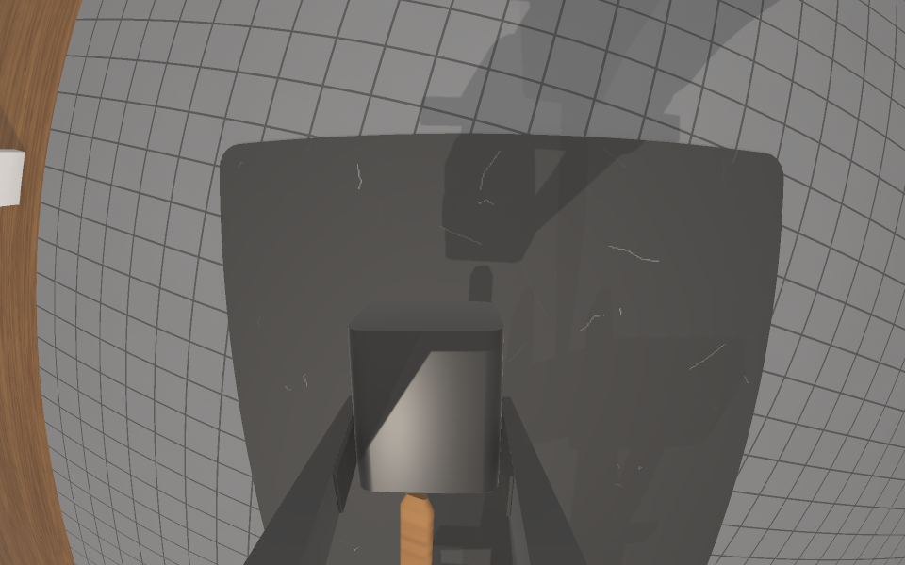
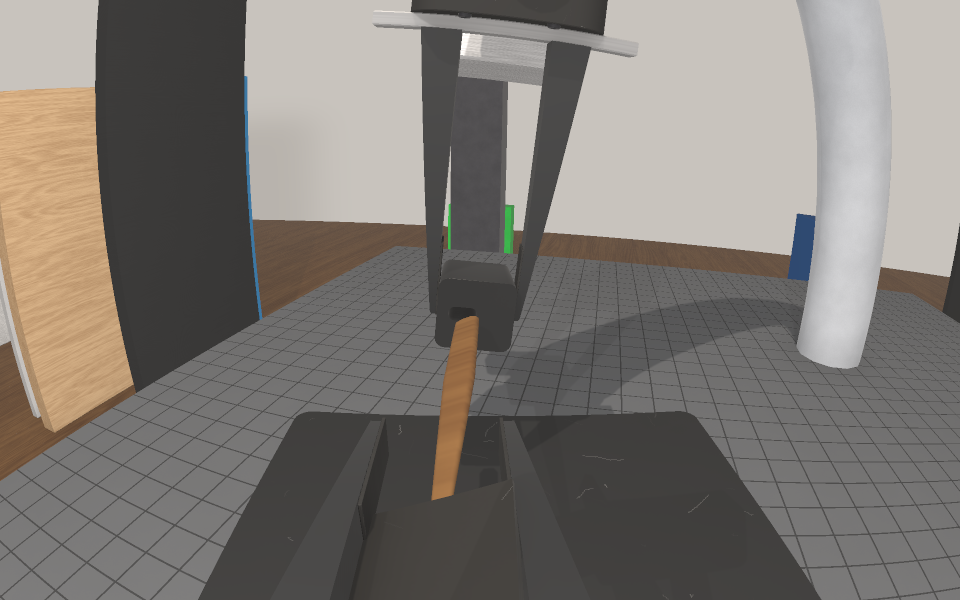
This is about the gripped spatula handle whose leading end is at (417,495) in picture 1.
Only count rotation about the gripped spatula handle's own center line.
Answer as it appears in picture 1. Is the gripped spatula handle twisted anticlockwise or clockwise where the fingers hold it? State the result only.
clockwise

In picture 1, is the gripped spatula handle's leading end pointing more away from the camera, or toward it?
toward

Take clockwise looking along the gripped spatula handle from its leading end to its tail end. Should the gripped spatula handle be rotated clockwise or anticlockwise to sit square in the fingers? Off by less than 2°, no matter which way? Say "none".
anticlockwise

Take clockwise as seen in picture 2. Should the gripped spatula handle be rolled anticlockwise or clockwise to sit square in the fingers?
clockwise

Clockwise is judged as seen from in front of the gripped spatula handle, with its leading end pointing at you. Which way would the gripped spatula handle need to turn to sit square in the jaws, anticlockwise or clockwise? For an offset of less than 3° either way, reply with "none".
anticlockwise
